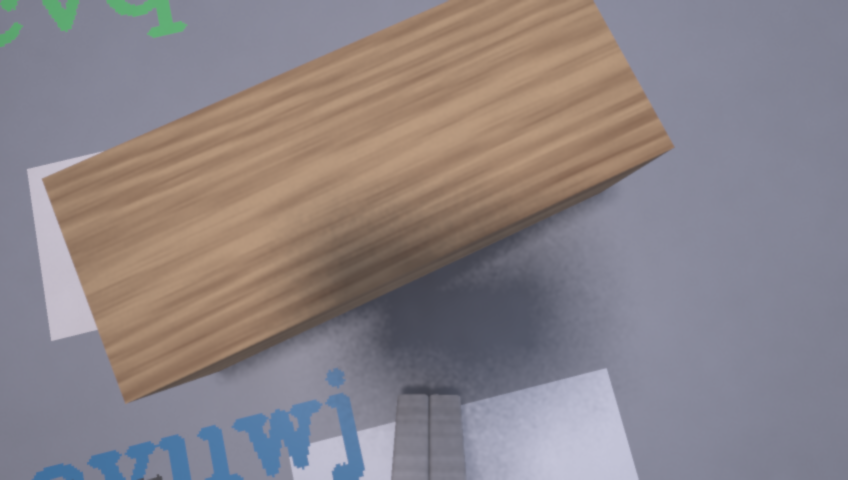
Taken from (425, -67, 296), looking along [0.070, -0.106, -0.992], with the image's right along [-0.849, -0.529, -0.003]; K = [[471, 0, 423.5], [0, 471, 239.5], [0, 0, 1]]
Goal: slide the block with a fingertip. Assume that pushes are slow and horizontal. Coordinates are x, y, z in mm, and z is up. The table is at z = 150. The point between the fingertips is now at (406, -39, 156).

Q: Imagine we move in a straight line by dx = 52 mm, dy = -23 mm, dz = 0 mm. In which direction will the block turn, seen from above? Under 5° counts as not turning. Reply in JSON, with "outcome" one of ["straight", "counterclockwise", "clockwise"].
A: {"outcome": "clockwise"}

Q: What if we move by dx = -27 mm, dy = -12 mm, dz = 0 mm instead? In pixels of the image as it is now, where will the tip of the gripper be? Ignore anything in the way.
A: (530, 433)
